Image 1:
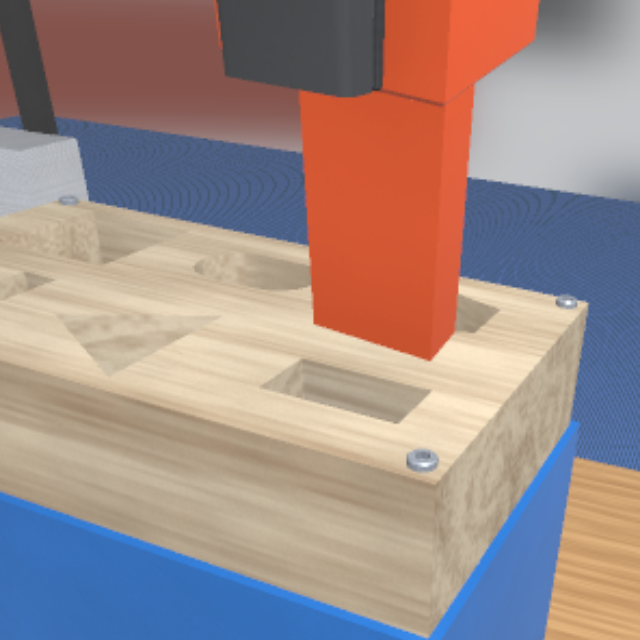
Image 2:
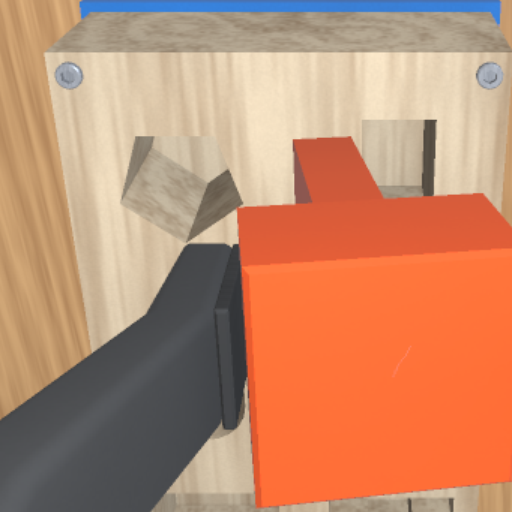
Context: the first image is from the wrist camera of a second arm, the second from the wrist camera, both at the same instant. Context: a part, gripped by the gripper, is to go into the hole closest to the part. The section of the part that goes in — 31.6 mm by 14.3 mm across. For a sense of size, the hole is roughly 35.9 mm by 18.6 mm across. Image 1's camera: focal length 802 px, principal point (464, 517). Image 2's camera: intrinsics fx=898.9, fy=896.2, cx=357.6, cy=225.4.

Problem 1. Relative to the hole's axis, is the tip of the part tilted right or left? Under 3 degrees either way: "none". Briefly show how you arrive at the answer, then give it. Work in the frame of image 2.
Tip at (323, 198)
50 mm back along its center line: (352, 282)
If it were straight, that would be at (314, 302)
The difference has a component of 38.3 px right
At about 4.99 px/mm, that's 38.3 / 4.99 = 7.7 mm
Its tail end leans asin(7.7 / 50) = 9° that way, so its tip points left
So: Left

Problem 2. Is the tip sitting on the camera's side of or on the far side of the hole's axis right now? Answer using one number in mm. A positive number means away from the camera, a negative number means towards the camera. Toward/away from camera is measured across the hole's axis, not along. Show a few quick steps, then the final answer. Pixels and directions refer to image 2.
Image 2: tip at (323, 198), hole at (397, 185)
Image 1: tip at (384, 328), hole at (346, 389)
Let g be the gap along the axis, d the offset away from image 2's camera, and s the offset to the right in image 2
s ≈ -19.0 mm
In image 2 it looks 1.4 mm out along the axis: 0.41 g + 0.91 d + 0.09 s = 1.4
In image 1 it looks 14.8 mm out along the axis: 0.89 g + 0.22 d - 0.39 s = 14.8
Solving: g = 8.4 mm, d = -0.4 mm
So: -0.4

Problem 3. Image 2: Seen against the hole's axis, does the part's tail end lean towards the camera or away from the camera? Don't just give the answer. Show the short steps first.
If it were straight, the part would be seen about 25° from end-on
It's seen about 21° from end-on
Its tail end leans 25 - 21 = 4° towards the camera, so its tip points away from the camera
So: Towards

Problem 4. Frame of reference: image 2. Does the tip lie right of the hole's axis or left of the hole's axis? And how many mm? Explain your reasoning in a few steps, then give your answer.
Tip at (323, 198), hole at (397, 185)
Gap along the axis ≈ 8.2 mm
Pushed straight in, it lands at (324, 185)
Its miss has a component of 73.6 px left
Scale that way ≈ 3.86 px/mm
Offset = 73.6 / 3.86 = 19.1 mm
So: 19.1 mm left
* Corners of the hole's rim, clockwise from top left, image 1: (259, 387), (302, 358), (432, 390), (397, 424)
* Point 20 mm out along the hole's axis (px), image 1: (344, 307)
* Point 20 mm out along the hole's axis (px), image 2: (401, 219)
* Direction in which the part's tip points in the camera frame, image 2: [-0.15, -0.36, 0.92]
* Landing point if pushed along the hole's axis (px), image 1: (384, 359)

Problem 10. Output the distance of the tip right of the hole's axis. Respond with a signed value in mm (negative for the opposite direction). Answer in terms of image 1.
9.2

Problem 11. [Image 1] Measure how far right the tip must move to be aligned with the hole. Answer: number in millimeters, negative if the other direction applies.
-9.2
